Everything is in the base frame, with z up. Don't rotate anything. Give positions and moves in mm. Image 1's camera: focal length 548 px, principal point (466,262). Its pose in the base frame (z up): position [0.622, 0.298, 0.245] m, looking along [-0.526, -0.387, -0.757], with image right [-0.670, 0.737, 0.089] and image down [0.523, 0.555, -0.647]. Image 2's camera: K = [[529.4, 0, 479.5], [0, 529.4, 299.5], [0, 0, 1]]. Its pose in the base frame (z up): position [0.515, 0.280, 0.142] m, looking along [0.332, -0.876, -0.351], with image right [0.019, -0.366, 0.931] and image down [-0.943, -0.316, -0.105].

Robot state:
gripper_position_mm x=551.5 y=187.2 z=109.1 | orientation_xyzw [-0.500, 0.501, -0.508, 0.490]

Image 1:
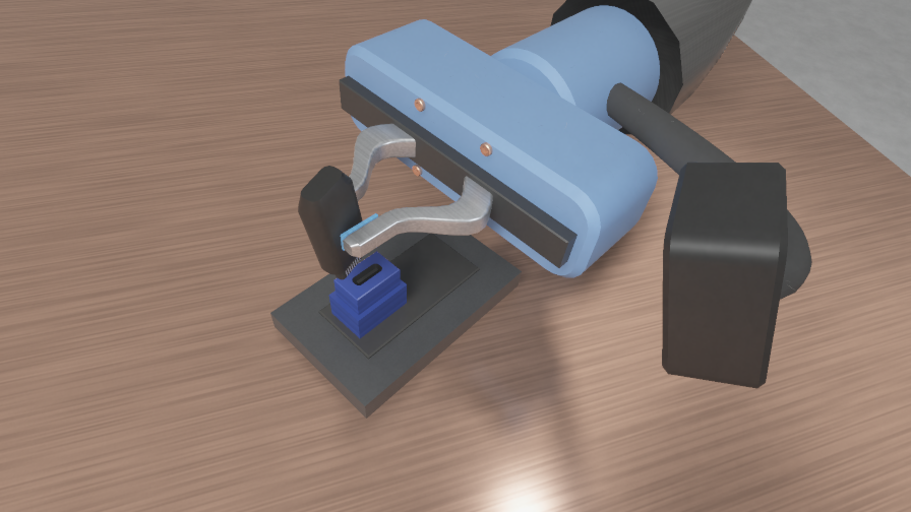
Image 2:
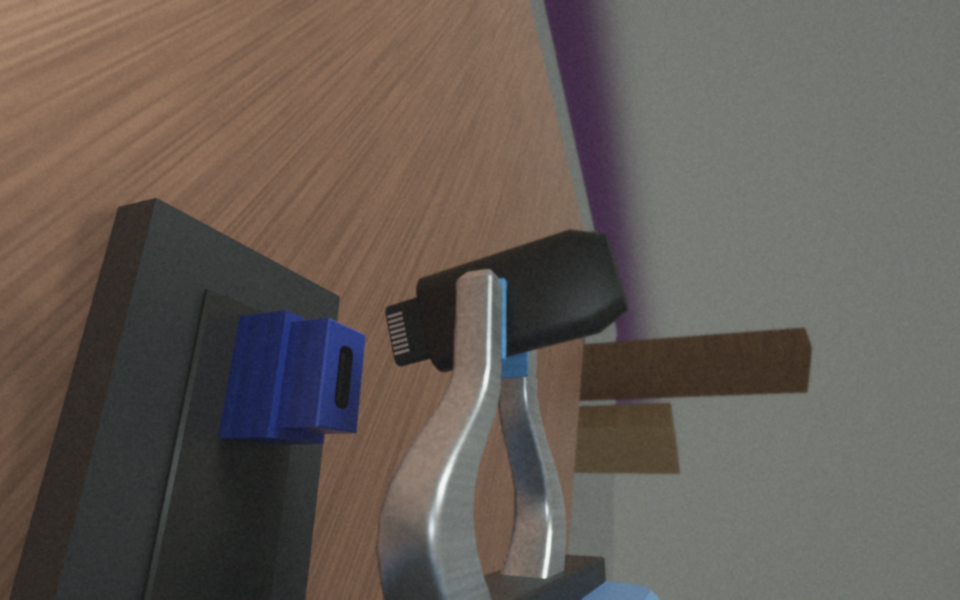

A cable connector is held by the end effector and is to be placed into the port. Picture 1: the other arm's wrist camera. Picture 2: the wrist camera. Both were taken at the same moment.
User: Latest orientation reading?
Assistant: [-0.500, 0.501, -0.508, 0.490]

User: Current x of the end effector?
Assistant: 551.5 mm

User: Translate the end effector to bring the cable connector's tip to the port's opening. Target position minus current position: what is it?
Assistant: x=-8.0 y=0.2 z=-11.5
